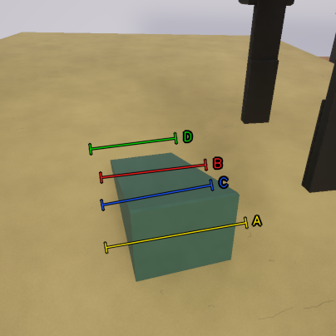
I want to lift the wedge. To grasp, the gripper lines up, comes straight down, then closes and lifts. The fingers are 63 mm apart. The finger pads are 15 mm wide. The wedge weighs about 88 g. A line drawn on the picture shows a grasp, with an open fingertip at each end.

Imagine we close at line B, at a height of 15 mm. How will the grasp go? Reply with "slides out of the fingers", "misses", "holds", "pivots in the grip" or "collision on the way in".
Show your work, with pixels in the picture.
Open fingertips: (101, 177) and (205, 164)
Way in: clear.
The fingers overlap it by 4 mm from their tips.
Width at the pads: 44 mm
Once gripped, the pads press on it head-on.
Weight: about 88 g
Center of mass: (164, 198), 24 mm horizontally from the middle of where it's gripped
The pads can hold that.
Answer: holds
